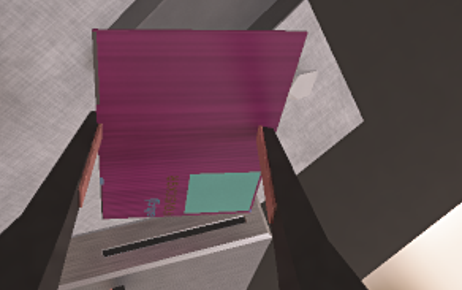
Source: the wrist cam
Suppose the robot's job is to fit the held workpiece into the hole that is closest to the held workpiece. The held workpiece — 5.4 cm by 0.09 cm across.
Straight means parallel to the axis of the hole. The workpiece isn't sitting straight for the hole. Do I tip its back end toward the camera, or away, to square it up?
Toward

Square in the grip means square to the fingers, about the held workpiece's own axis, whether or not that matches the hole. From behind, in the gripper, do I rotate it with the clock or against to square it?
with

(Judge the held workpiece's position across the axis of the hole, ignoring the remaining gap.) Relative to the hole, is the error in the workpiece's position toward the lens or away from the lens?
Away from the lens

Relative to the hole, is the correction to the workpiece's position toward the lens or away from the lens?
Toward the lens

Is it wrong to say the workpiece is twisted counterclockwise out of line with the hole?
Yes
